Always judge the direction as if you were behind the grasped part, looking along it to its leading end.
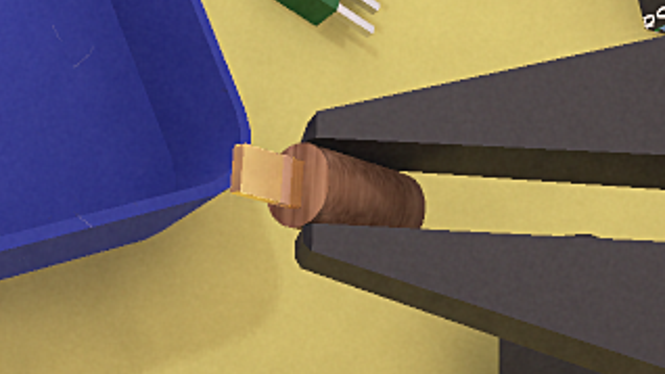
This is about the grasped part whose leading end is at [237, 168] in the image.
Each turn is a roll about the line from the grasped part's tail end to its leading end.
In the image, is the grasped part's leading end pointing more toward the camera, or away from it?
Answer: toward
